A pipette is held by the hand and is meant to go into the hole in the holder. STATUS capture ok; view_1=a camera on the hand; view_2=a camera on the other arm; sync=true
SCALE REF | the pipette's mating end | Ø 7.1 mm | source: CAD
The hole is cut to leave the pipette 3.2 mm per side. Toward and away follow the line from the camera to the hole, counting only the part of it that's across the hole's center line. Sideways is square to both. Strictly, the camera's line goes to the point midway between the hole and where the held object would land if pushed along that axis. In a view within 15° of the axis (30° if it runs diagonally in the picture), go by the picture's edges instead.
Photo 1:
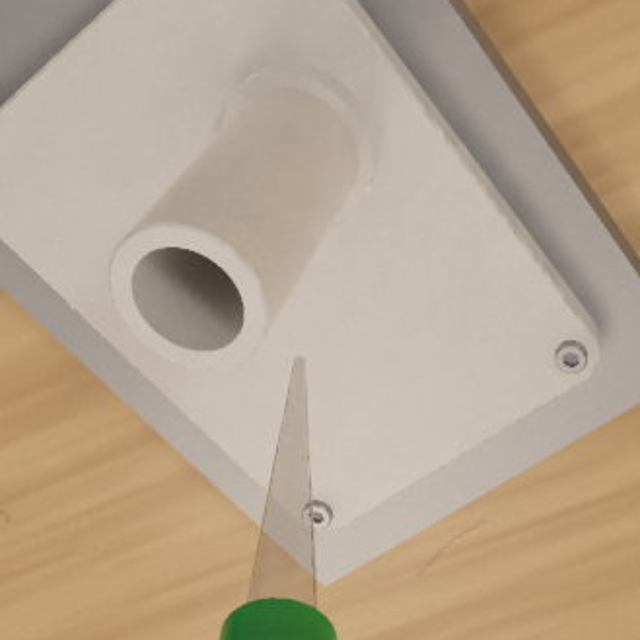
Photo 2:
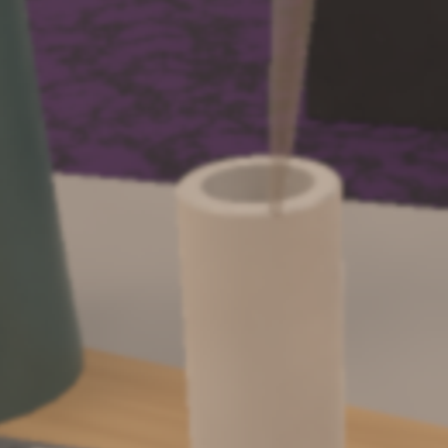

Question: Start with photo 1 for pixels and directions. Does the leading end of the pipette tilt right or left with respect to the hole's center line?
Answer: left
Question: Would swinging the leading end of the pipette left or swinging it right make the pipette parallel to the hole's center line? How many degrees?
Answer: right, 10 degrees
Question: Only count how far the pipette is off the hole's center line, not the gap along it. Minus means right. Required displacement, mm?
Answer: 14.2 mm
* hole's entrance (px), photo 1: (188, 300)
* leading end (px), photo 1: (299, 361)
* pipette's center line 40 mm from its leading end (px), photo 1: (285, 556)
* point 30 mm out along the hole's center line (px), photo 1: (95, 427)
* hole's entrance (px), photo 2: (257, 183)
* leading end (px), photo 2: (275, 213)
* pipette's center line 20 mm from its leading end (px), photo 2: (289, 47)
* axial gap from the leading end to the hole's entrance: 1.6 mm
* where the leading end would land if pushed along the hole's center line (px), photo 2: (276, 227)
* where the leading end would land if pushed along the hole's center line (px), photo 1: (303, 354)
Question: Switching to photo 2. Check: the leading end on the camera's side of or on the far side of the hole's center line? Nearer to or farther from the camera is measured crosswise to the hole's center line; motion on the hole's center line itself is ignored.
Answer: camera's side
